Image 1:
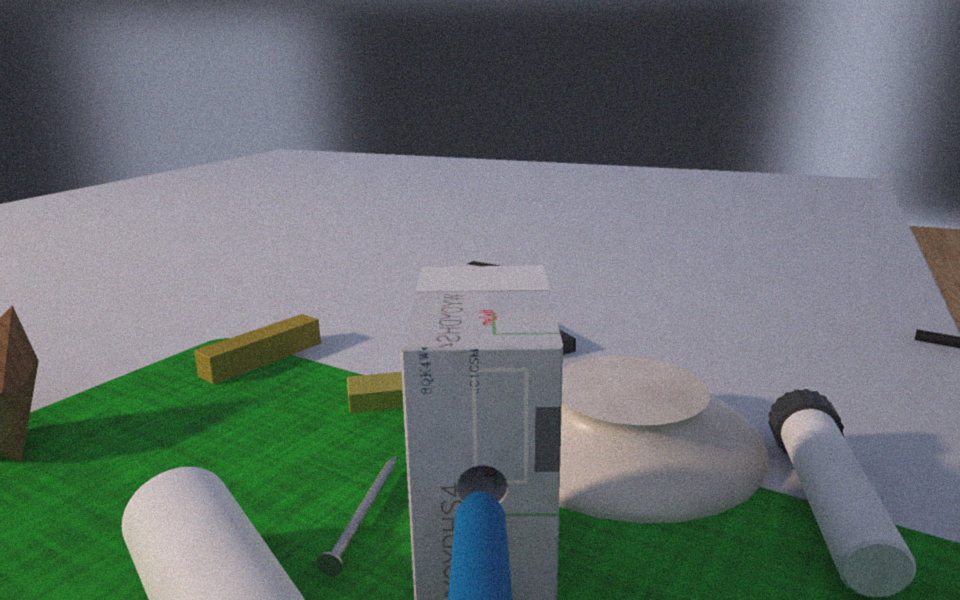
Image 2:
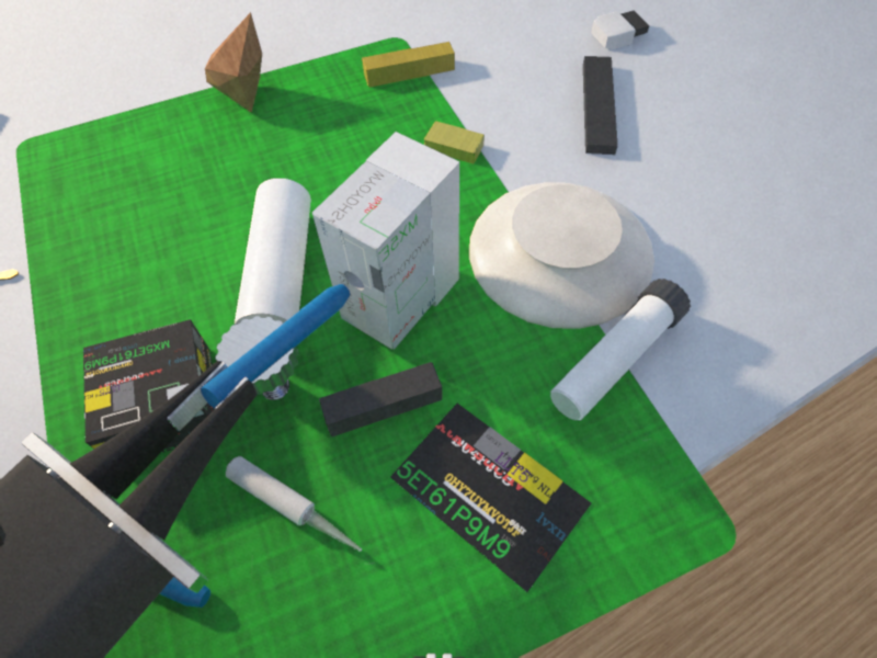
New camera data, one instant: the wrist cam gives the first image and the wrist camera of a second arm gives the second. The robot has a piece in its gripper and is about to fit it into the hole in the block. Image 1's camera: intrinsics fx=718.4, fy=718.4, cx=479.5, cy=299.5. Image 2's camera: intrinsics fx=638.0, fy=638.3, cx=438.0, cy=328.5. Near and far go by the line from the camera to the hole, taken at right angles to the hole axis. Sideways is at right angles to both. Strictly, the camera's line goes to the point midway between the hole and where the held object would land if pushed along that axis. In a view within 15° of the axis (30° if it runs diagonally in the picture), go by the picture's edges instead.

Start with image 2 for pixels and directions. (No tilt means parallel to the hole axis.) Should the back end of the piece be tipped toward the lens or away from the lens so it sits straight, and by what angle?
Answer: Away from the lens, 12°
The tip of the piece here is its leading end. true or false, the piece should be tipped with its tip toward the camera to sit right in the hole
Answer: true
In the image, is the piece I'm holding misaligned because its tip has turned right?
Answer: Yes
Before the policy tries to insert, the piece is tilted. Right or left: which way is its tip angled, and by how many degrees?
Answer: Right, 6 degrees
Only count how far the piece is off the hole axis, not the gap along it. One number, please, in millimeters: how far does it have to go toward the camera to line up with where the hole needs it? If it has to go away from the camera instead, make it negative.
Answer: +0.7 mm
